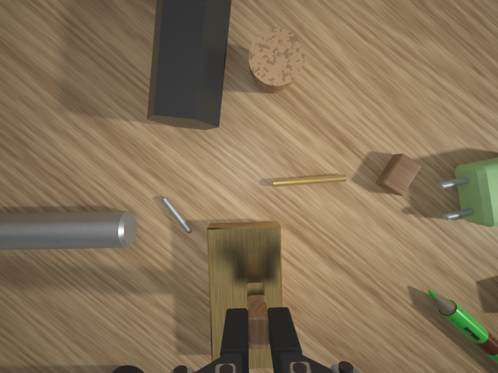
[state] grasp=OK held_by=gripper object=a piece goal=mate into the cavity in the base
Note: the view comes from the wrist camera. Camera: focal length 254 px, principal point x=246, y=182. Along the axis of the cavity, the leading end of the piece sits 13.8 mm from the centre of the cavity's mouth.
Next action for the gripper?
It's lined up and straight, so guide it straight in.
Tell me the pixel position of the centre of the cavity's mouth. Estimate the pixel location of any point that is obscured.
x=255, y=295
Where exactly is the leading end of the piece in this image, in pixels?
x=256, y=308
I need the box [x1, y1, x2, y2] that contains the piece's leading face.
[248, 295, 264, 320]
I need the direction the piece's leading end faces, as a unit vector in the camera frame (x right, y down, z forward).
[0.00, -0.06, 1.00]
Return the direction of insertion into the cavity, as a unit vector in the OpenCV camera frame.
[0.00, -0.06, 1.00]
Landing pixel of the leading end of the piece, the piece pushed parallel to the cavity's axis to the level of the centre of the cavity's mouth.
x=255, y=295
